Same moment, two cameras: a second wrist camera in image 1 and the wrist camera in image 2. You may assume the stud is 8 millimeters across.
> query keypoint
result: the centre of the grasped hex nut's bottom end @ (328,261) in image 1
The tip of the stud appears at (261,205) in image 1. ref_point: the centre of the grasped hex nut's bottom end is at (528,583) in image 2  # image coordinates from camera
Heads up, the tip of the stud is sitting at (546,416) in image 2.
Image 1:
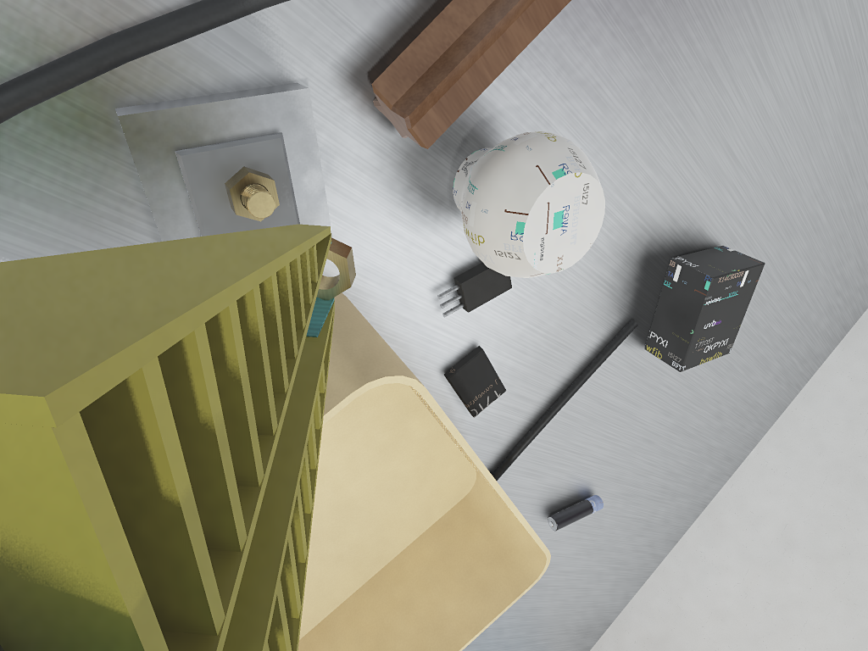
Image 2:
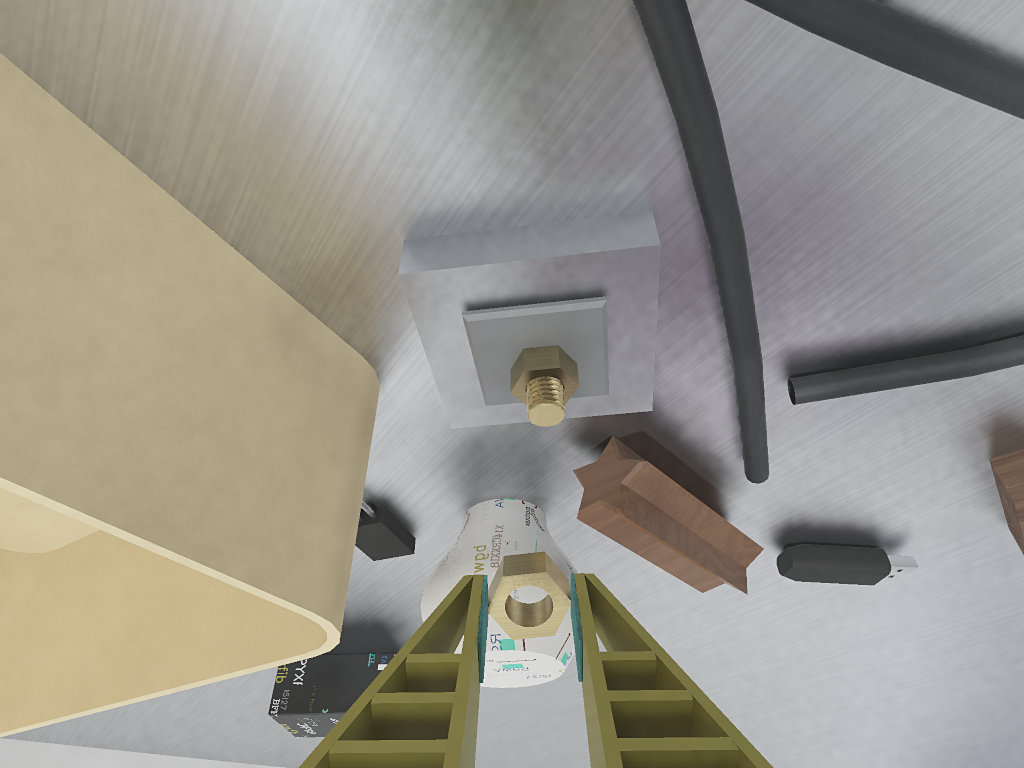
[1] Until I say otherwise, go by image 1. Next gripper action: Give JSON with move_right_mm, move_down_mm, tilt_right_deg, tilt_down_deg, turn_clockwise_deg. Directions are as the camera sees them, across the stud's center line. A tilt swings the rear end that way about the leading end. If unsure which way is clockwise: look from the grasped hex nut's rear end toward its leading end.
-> {"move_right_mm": -6.8, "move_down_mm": -5.0, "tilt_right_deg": 33, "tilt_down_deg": 1, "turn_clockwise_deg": 0}
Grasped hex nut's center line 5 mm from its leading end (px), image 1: (323,270)
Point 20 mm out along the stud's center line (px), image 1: (282,229)
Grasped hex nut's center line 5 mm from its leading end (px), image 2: (528,600)
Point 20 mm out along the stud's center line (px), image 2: (551,501)
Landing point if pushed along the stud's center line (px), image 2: (524,436)
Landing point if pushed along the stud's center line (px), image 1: (288,217)

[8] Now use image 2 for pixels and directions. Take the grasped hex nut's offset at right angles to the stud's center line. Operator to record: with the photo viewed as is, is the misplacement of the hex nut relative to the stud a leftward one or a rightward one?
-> Leftward
